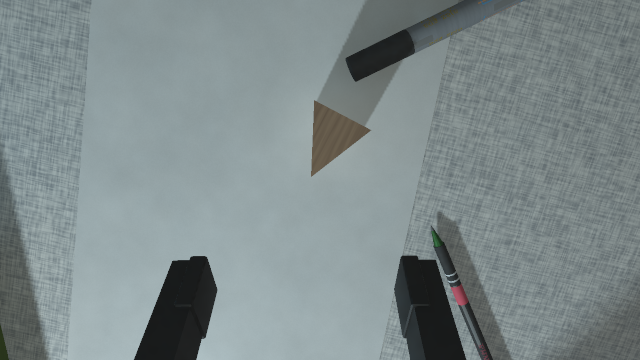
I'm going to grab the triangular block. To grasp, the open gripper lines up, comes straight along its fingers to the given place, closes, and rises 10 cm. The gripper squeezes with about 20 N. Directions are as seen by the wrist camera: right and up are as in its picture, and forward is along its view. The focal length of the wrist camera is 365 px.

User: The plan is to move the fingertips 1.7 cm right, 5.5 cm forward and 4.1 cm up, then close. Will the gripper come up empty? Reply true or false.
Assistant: true
